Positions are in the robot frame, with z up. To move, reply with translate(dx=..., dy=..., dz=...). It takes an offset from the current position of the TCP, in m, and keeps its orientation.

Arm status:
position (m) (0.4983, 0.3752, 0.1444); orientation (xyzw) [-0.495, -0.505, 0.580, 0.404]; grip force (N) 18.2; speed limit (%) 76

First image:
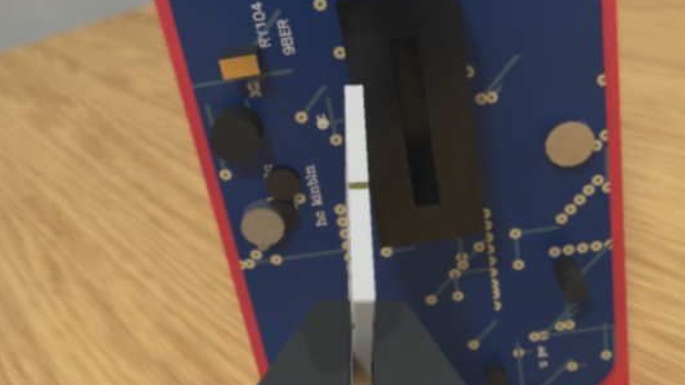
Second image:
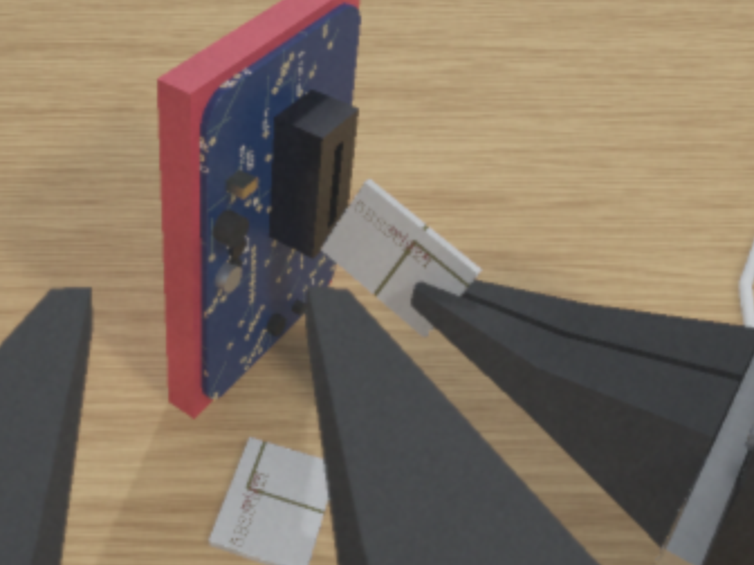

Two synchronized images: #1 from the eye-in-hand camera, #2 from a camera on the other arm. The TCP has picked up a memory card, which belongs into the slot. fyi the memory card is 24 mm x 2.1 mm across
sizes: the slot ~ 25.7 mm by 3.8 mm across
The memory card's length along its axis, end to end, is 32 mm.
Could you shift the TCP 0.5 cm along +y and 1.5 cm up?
translate(dx=0.0000, dy=0.0050, dz=0.0150)

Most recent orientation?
[-0.495, -0.505, 0.580, 0.404]
